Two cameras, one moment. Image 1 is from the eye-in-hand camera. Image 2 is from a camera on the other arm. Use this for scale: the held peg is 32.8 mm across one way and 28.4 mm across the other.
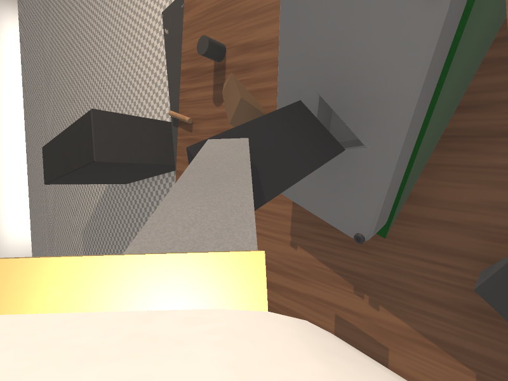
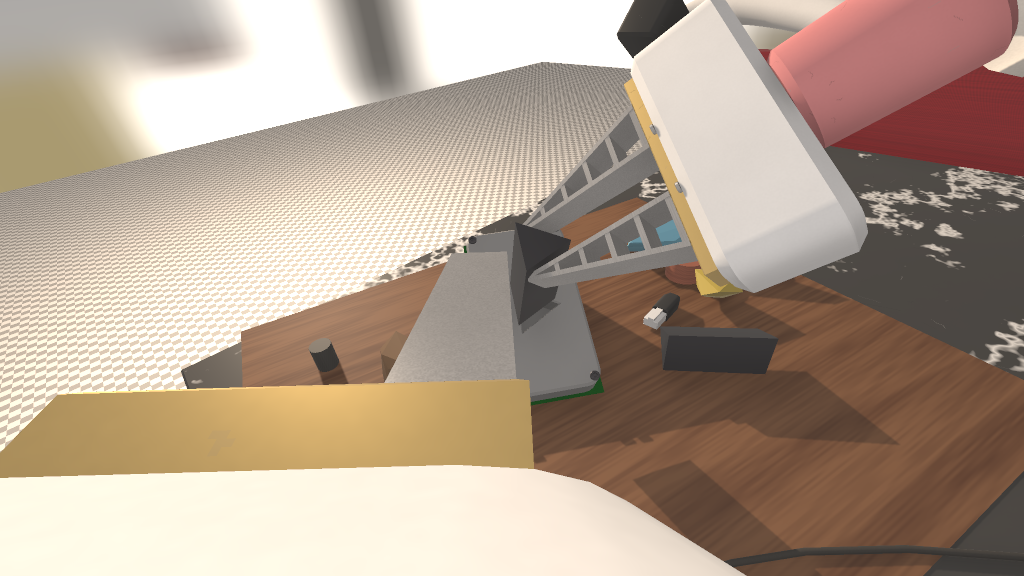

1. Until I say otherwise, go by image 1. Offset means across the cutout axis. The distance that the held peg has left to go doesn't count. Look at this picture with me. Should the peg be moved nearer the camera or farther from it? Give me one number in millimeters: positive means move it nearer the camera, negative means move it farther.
+2 mm

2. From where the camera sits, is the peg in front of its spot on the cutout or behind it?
behind

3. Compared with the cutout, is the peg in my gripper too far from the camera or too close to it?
It's too far from the camera.

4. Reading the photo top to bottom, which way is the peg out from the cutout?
Toward the top

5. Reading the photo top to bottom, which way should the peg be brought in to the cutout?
Toward the bottom

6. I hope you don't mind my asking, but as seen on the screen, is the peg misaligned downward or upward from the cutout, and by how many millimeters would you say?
Upward, 2 mm

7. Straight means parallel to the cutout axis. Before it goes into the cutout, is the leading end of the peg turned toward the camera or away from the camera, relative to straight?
away

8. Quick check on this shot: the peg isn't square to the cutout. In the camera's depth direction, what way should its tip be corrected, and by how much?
Toward the camera, 4°
